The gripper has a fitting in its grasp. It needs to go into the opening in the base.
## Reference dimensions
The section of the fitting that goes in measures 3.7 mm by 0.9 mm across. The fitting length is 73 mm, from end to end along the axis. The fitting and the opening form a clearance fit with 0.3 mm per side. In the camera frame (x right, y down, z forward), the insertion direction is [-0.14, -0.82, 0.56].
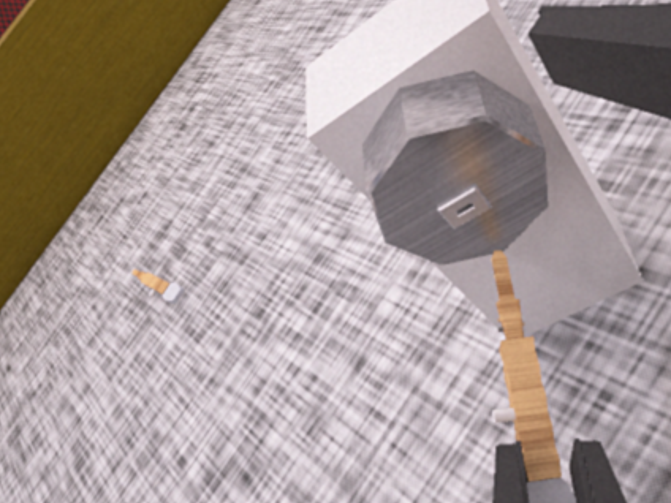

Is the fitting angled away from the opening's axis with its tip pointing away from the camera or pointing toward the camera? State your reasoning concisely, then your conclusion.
If it were straight, the fitting would be seen about 46° from end-on
It's seen about 57° from end-on
Its rear end leans 57 - 46 = 11° away from the camera, so its tip points toward the camera
Answer: toward
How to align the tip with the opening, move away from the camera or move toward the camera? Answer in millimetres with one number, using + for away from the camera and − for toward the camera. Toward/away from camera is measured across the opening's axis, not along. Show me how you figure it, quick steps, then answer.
Tip at (497, 251), opening at (464, 209)
Gap along the axis ≈ 0.2 mm
Pushed straight in, it lands at (497, 250)
Its miss has a component of 47.6 px away from the camera
Scale that way ≈ 3.03 px/mm
Offset = 47.6 / 3.03 = 15.7 mm
Answer: -15.7
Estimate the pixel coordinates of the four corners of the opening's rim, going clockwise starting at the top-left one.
(455, 212), (471, 203), (474, 207), (458, 216)
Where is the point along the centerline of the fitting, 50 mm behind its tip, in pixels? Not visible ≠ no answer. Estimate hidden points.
(535, 441)
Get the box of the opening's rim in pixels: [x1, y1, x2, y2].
[455, 203, 474, 216]
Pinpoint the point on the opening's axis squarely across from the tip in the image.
(464, 210)
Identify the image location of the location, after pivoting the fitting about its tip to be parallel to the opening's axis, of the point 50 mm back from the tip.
(540, 423)
